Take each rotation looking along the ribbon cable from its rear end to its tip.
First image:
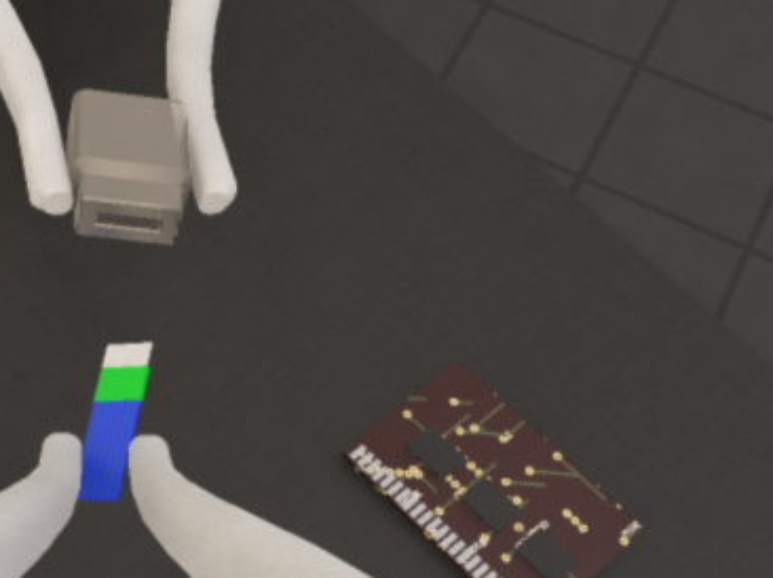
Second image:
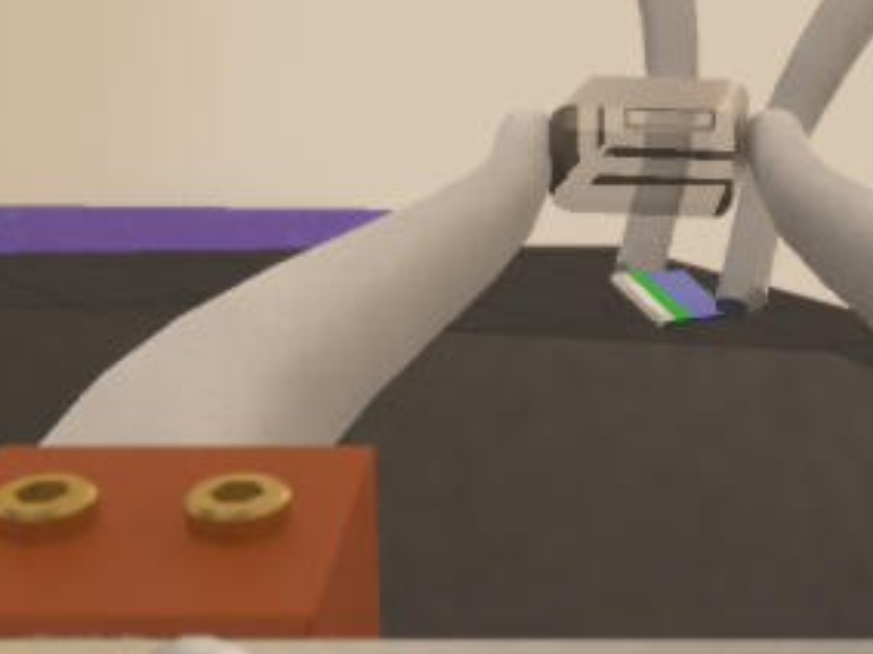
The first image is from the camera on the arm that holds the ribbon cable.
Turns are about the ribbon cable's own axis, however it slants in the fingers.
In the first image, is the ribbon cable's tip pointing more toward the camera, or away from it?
away
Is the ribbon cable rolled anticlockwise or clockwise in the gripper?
anticlockwise
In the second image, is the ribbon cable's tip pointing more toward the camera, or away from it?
toward
